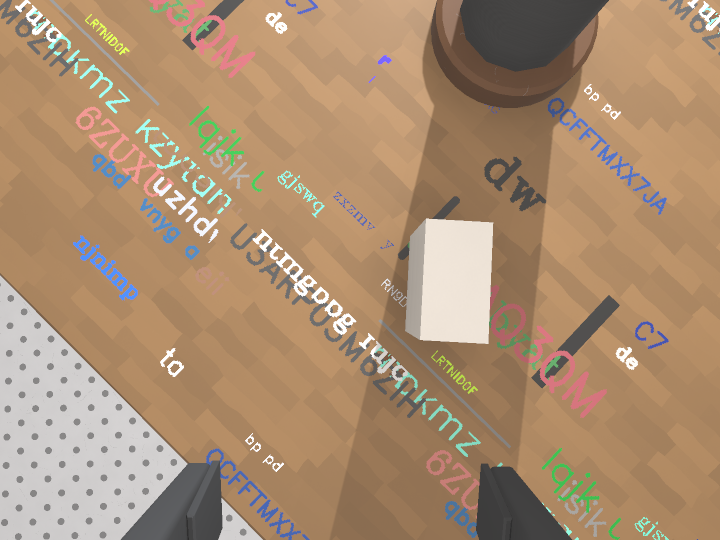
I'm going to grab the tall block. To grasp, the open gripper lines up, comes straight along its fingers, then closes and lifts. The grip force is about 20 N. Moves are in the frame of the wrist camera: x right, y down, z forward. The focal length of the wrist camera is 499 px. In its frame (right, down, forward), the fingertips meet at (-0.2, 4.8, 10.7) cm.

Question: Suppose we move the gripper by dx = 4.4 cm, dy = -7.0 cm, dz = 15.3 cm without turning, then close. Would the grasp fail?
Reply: No.

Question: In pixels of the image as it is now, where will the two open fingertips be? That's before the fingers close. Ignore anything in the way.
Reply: (388, 226) and (493, 228)
